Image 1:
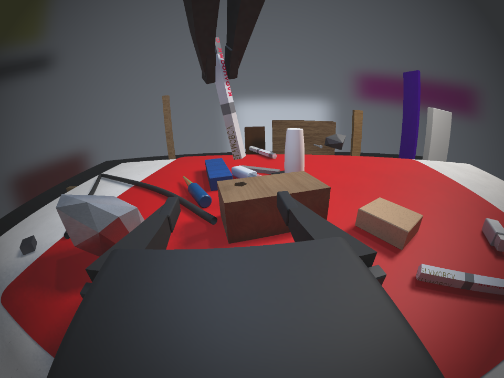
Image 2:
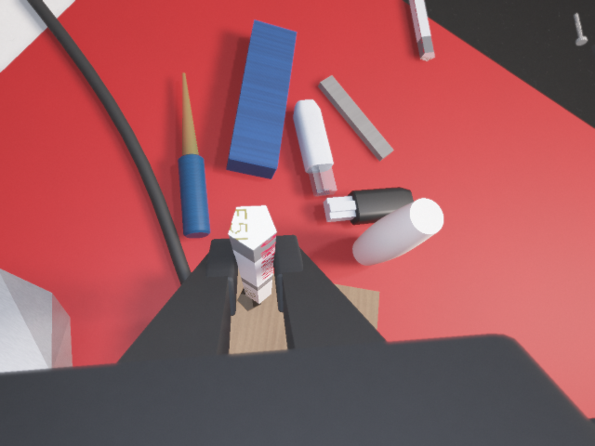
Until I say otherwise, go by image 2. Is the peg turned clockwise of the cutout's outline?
No.
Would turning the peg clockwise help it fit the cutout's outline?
Yes.
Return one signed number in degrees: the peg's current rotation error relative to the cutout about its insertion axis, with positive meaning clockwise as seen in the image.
-11
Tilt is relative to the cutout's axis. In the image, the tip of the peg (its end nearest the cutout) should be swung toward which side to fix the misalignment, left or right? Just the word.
left
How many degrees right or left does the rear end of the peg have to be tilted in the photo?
10° right.
